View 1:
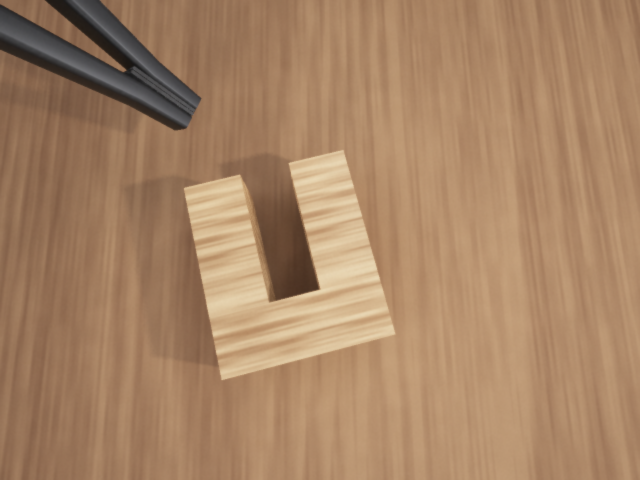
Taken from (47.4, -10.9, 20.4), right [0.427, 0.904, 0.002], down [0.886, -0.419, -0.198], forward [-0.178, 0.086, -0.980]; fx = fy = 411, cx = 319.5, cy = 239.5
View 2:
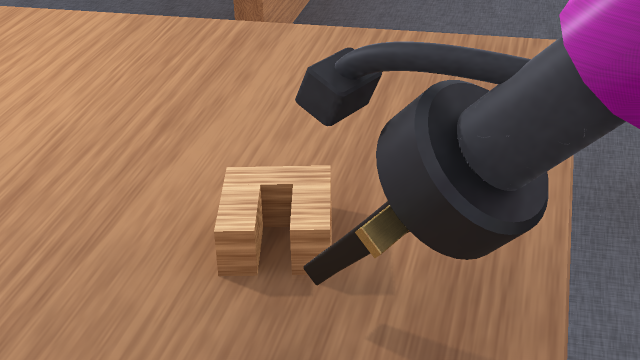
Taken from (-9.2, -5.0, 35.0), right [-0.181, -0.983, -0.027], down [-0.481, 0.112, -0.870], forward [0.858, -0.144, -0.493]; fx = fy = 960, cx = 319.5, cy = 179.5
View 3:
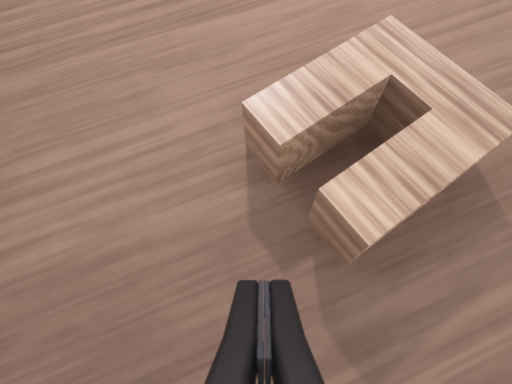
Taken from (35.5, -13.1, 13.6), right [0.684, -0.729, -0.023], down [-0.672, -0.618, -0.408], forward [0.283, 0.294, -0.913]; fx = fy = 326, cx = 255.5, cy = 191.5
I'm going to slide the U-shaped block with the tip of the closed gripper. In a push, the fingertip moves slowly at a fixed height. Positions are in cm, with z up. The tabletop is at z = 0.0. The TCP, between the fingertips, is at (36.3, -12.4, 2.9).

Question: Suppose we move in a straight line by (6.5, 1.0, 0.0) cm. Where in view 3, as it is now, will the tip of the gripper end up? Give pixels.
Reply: (359, 148)

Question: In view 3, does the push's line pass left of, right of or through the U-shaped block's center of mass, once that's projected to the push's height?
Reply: Through it

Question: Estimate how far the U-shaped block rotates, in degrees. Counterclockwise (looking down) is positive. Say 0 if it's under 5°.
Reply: 0
